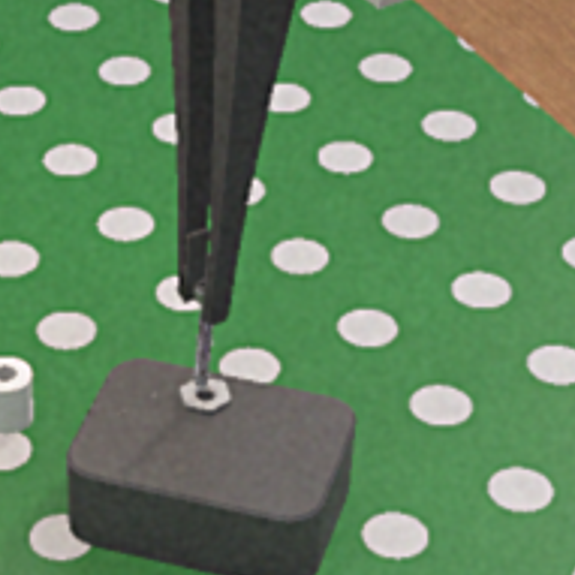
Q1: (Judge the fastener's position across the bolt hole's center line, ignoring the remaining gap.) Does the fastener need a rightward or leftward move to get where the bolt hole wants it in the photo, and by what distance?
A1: Rightward, 1 mm
